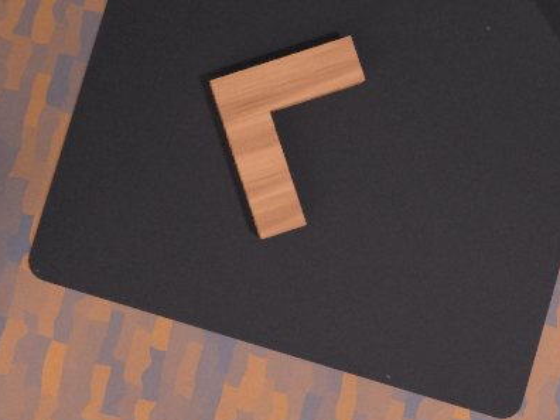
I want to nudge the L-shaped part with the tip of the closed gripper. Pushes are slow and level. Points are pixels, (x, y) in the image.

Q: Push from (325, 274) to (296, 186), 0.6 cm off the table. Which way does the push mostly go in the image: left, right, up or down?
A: up

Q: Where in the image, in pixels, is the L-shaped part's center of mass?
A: (276, 123)

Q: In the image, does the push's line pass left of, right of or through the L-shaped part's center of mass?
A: Through it

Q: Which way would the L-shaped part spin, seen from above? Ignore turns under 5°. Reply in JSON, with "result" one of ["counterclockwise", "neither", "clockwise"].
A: {"result": "neither"}
